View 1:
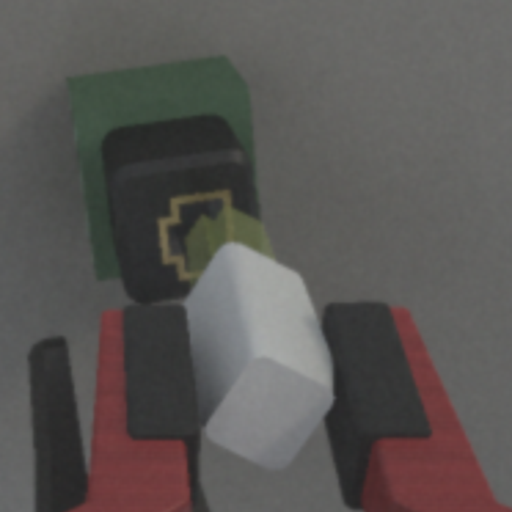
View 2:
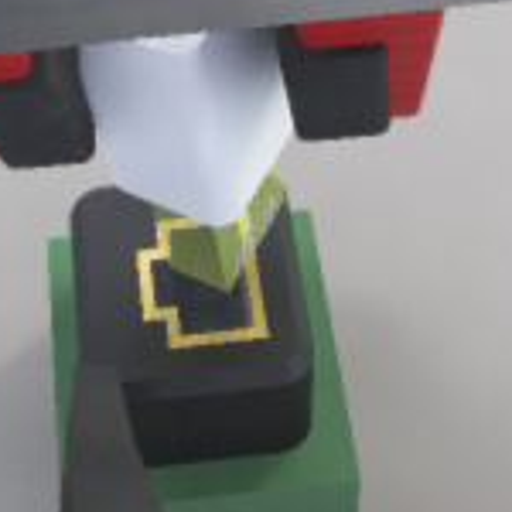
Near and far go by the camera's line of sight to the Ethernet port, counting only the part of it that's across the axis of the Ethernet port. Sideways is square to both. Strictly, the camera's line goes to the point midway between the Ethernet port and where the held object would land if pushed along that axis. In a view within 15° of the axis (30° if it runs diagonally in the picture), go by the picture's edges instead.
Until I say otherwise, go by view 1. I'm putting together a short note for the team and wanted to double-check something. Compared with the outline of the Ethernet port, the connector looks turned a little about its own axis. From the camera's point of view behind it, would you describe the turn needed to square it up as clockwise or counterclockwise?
Counterclockwise

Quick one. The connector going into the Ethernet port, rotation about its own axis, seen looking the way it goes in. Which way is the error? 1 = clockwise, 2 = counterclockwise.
1

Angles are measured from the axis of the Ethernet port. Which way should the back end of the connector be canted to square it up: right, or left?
It should be canted right.

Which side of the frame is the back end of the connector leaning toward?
Left

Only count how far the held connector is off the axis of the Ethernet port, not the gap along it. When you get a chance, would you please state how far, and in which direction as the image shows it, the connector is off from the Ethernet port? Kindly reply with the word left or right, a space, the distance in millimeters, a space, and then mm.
right 2.4 mm

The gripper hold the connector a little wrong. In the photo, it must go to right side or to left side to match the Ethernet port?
Left side

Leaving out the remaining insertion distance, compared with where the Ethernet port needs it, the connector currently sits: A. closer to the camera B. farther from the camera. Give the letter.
A

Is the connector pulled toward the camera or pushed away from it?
pulled
